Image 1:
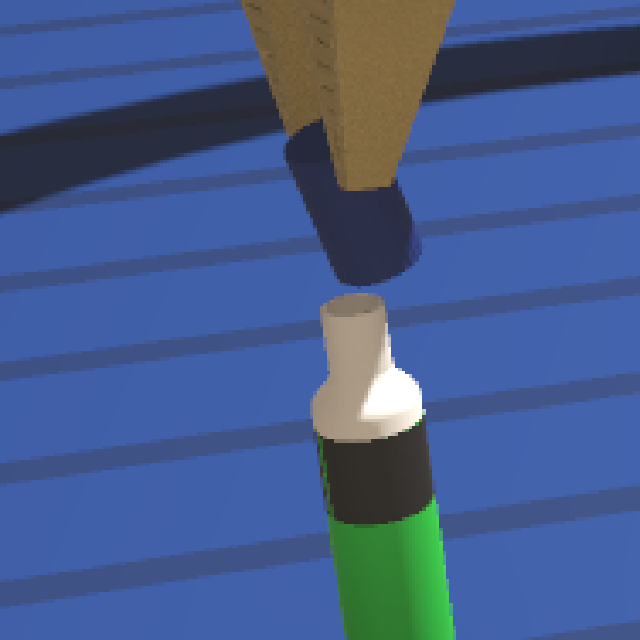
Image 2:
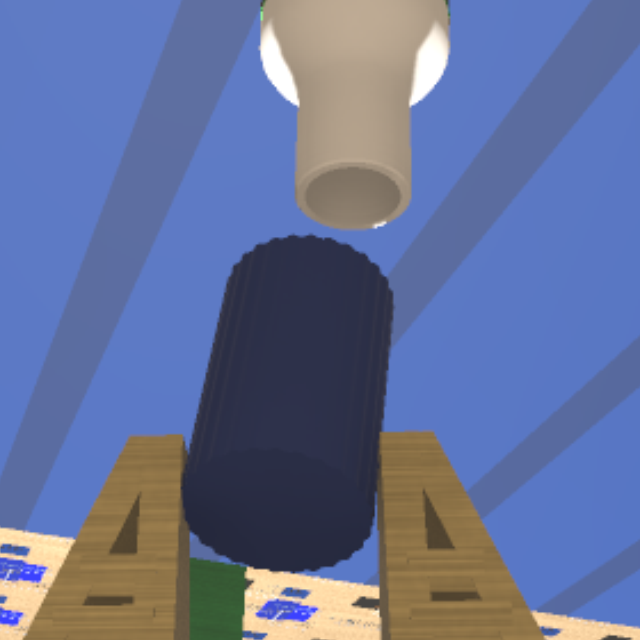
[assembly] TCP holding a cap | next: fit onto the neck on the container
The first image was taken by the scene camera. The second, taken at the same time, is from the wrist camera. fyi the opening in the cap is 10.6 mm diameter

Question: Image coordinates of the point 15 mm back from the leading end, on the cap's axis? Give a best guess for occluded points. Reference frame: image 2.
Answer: x=289, y=428

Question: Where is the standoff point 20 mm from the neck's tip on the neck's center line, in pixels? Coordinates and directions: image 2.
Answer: x=350, y=401

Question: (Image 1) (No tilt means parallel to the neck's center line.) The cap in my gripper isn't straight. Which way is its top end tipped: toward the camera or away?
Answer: Toward the camera.

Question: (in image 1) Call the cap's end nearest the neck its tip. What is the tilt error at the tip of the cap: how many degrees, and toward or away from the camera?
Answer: 9.5° away from the camera

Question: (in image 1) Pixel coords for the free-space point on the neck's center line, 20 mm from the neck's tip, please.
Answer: x=335, y=189

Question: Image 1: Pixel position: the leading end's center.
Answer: x=379, y=259

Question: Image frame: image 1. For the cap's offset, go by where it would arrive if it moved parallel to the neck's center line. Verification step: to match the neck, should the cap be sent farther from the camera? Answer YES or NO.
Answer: YES

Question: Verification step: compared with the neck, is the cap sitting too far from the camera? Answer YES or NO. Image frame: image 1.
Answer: NO

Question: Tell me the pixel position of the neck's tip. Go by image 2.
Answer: x=352, y=197

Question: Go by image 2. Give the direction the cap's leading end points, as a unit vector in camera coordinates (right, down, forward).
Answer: [0.12, -0.70, 0.71]

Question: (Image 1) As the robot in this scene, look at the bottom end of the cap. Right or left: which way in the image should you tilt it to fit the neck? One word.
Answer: left

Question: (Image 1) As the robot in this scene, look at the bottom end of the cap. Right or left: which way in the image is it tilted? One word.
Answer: right

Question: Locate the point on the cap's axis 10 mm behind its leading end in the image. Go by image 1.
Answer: x=357, y=208

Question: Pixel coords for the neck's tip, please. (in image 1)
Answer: x=352, y=305

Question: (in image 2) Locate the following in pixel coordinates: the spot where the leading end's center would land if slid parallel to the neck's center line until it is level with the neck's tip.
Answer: x=311, y=225

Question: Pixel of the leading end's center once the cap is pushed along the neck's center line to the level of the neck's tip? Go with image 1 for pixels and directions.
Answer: x=385, y=304

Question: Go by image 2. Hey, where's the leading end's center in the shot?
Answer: x=309, y=300
